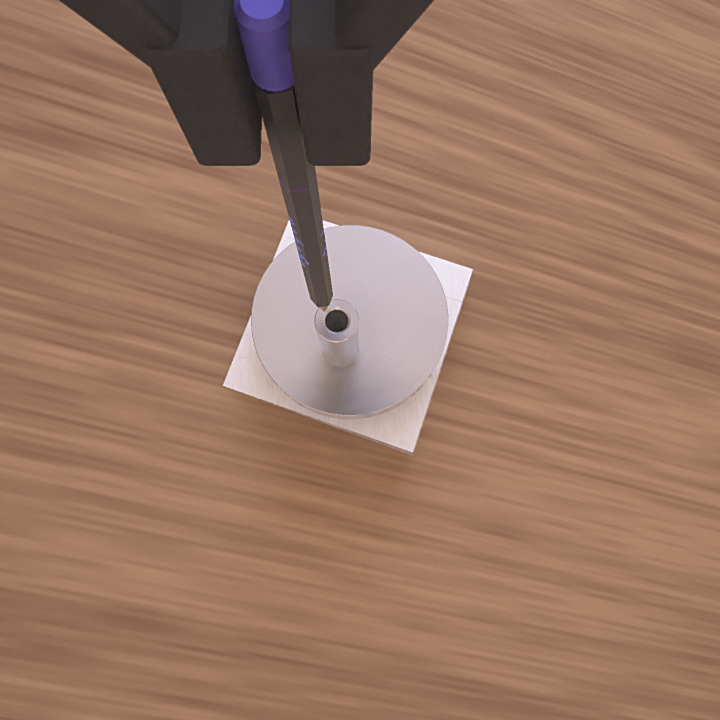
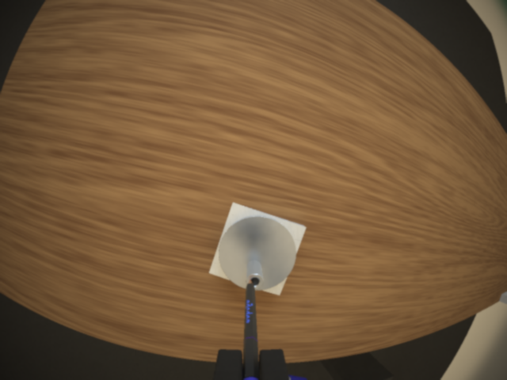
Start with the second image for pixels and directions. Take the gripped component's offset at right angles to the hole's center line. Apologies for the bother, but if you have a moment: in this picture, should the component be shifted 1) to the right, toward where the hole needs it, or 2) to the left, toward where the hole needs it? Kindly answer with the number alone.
1
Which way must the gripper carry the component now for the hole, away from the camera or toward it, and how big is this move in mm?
Away from the camera, 3 mm.
